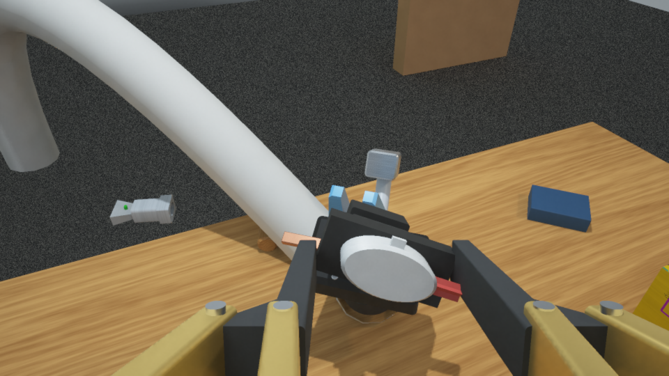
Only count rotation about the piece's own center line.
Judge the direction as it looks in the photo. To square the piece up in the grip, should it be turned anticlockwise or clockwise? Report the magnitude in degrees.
Anticlockwise, 18 degrees
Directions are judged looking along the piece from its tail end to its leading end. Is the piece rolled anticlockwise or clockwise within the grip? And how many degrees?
Clockwise, 18 degrees
